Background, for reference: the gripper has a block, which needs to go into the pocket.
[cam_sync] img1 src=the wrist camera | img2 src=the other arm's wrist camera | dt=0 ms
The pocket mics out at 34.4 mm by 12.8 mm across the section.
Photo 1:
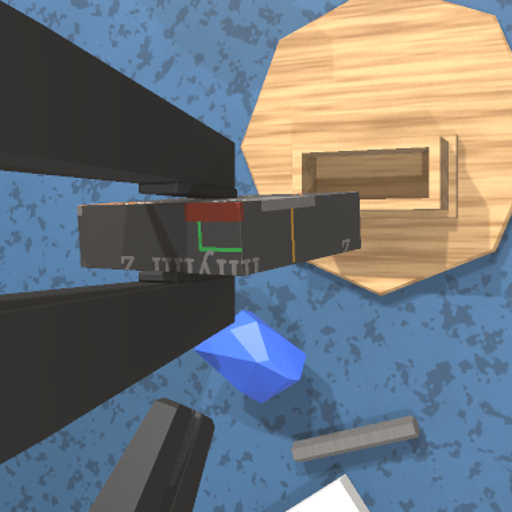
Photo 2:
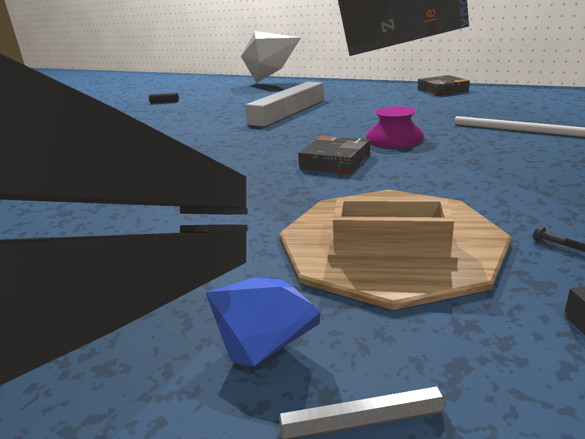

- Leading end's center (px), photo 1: [283, 220]
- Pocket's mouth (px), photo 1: [363, 174]
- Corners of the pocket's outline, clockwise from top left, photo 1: [301, 152], [429, 147], [429, 198], [301, 200]
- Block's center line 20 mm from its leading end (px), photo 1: [211, 230]
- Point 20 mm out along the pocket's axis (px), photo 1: [338, 168]
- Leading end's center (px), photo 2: [406, 38]
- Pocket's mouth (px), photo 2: [391, 208]
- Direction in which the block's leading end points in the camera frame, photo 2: [0.27, 0.84, 0.48]
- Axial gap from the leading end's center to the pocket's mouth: 57.6 mm
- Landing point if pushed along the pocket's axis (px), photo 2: [400, 225]
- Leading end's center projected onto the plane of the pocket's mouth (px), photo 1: [372, 224]
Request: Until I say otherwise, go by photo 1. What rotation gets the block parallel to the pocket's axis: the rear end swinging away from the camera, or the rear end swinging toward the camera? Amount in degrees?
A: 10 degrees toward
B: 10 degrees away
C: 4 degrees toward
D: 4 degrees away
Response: A
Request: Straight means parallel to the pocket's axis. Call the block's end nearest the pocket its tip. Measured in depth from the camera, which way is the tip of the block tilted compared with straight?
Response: Toward the camera
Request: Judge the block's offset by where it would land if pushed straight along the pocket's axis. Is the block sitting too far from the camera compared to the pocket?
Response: No
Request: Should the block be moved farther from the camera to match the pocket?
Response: Yes
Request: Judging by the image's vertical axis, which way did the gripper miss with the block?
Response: Down
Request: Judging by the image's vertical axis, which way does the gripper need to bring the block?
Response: Up
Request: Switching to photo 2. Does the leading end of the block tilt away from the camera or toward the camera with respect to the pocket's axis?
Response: Away
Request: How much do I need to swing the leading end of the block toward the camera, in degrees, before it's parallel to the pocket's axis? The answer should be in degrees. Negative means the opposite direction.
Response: 6
